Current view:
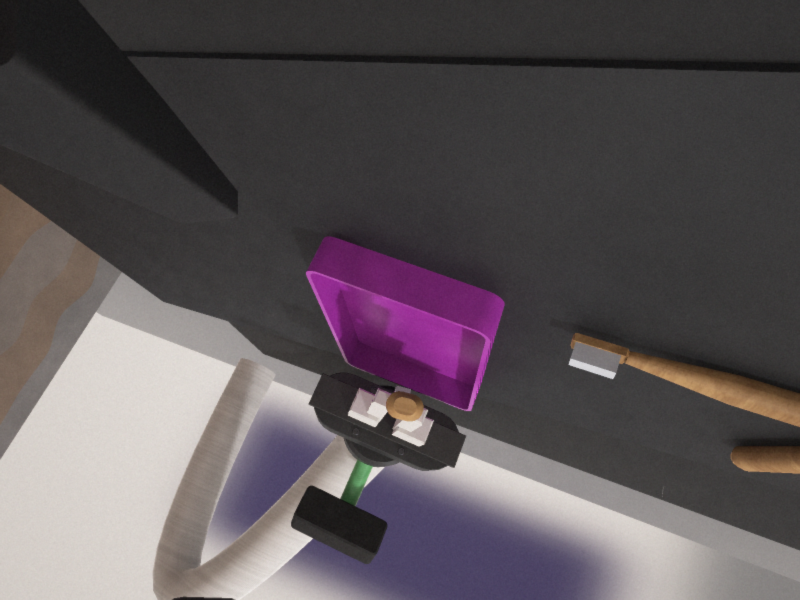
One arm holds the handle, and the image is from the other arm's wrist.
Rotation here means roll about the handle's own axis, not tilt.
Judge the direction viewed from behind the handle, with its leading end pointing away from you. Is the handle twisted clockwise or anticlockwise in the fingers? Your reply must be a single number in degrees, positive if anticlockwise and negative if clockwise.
-9
